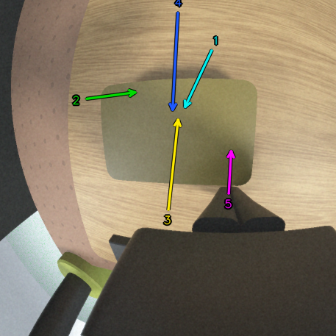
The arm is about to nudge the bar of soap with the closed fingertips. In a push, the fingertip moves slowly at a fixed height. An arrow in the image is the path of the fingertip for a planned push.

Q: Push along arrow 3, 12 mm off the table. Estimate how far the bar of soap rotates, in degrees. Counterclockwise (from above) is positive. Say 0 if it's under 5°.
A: 0
